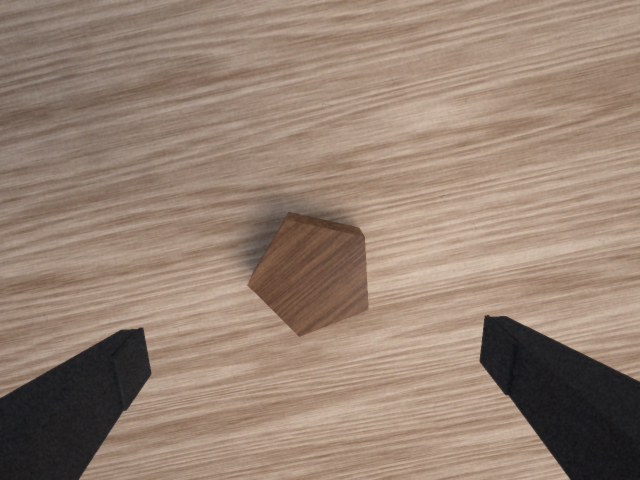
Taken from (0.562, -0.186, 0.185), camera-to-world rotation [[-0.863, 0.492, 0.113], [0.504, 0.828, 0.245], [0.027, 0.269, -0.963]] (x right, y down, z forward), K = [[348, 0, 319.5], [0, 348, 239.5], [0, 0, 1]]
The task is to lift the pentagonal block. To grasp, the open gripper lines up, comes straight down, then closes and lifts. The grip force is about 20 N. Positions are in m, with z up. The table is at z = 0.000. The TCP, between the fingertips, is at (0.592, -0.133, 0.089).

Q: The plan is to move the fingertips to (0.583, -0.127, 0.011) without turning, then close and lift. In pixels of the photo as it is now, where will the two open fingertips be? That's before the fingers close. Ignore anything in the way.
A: (234, 265) and (431, 259)

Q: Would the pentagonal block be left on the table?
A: No

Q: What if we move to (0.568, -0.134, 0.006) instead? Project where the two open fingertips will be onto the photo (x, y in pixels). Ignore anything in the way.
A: (252, 239) and (446, 233)
